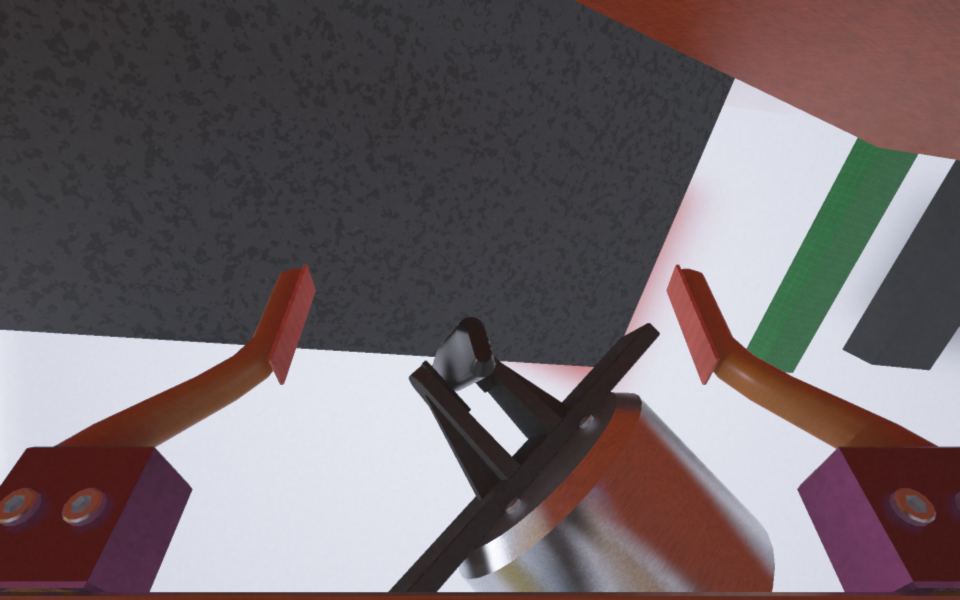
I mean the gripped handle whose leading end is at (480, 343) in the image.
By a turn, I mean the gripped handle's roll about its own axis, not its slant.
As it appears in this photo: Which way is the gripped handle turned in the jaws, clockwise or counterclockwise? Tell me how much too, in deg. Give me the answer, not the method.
clockwise, 26°
